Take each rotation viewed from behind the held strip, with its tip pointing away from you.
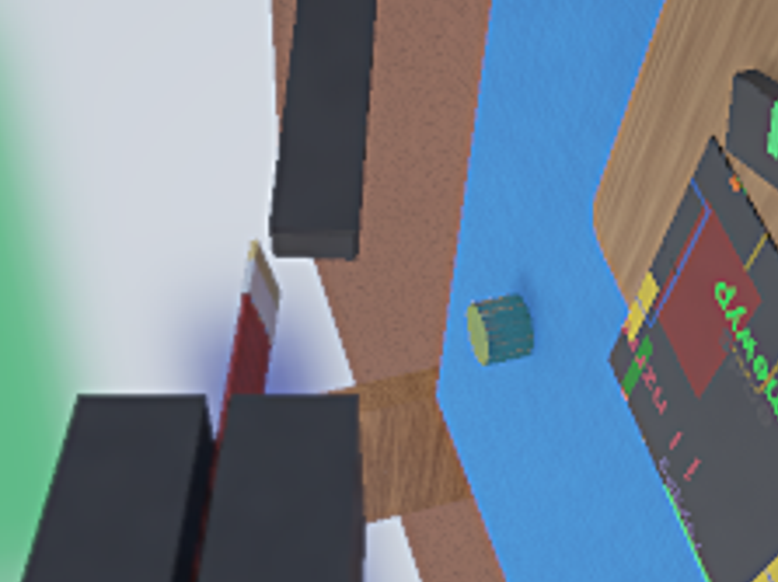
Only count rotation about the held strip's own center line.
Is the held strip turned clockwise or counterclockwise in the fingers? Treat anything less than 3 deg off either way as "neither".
counterclockwise
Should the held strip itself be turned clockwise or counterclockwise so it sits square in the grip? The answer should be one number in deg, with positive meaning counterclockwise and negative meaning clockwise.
-14.4
